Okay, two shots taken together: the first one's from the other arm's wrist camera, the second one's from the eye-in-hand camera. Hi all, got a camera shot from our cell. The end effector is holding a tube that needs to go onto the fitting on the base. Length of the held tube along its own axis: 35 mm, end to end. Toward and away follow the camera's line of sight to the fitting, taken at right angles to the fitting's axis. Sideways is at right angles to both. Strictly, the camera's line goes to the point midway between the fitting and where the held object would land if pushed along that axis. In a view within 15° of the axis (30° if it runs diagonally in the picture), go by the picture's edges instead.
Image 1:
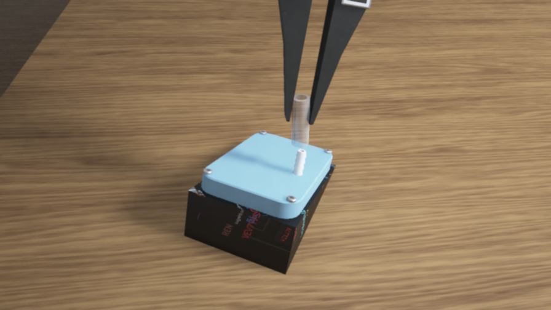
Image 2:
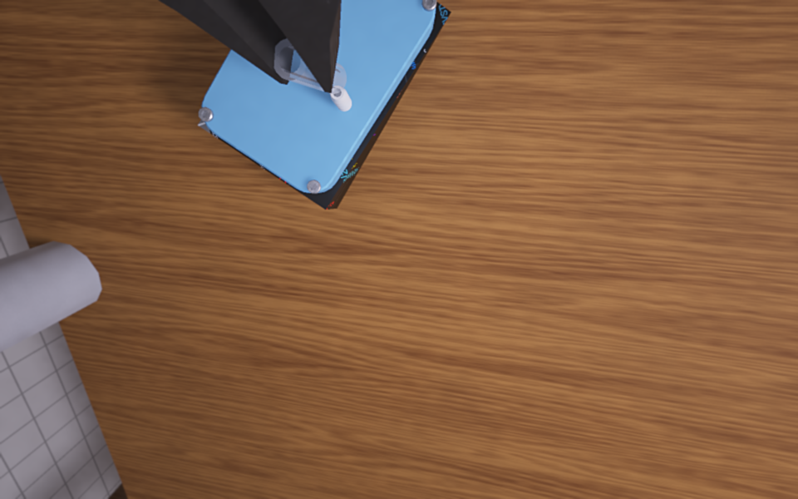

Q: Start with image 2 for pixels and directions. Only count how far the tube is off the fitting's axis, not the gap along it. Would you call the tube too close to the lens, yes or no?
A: No
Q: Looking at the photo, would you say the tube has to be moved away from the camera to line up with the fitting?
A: No
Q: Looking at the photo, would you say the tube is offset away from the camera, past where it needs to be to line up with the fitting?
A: Yes
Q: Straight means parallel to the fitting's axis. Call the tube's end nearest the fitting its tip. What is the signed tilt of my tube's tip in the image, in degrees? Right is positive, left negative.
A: 14°
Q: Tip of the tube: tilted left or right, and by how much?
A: Right by 14°
